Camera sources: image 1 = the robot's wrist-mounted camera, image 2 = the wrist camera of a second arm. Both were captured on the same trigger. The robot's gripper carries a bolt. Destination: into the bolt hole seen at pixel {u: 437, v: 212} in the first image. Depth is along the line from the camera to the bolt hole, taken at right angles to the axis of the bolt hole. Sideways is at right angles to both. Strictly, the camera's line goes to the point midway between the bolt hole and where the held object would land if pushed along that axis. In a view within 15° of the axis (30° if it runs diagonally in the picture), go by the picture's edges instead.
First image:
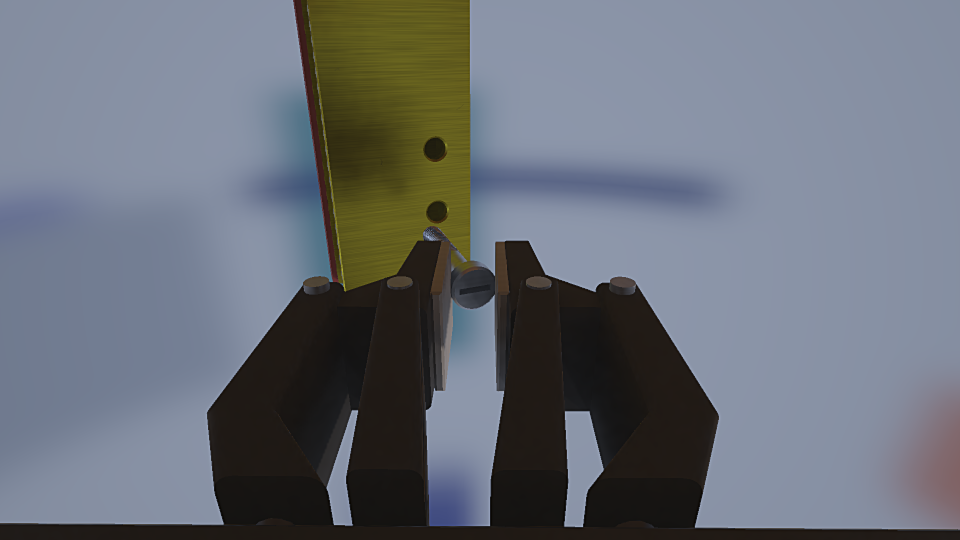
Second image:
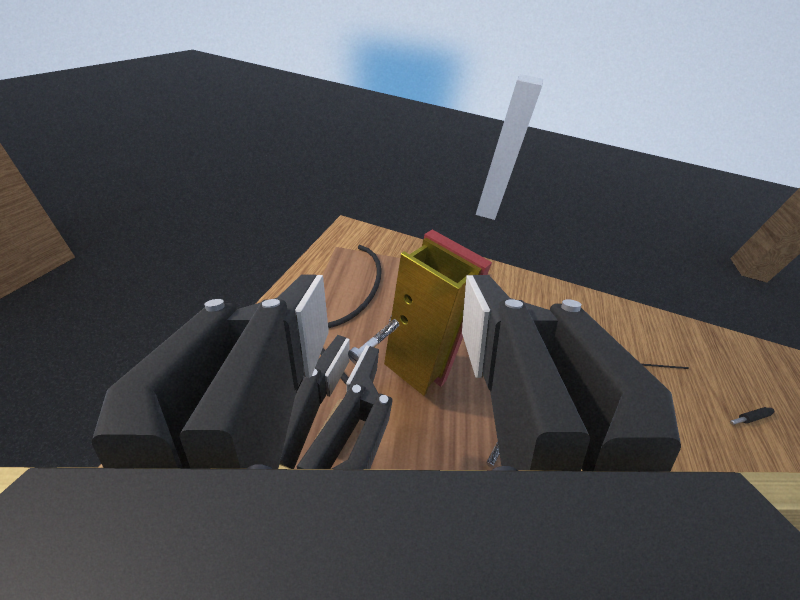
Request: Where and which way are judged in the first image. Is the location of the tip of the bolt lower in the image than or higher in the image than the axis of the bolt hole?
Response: higher

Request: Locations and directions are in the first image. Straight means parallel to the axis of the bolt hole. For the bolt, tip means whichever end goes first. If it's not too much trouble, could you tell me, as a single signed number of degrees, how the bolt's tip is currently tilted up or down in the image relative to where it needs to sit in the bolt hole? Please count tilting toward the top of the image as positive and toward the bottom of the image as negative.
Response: -2°

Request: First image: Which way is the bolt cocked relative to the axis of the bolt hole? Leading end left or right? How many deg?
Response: right, 1 deg
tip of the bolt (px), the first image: (431, 234)
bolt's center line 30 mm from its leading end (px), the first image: (462, 273)
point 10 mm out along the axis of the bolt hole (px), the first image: (446, 221)
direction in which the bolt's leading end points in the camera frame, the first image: [-0.34, -0.39, 0.86]
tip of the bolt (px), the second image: (396, 322)
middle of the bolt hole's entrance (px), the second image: (407, 299)
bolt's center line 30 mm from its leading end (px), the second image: (365, 349)
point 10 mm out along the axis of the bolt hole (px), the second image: (398, 306)
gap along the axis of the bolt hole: 22.2 mm
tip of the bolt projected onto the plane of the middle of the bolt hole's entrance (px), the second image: (416, 306)
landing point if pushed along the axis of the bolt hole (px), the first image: (413, 211)
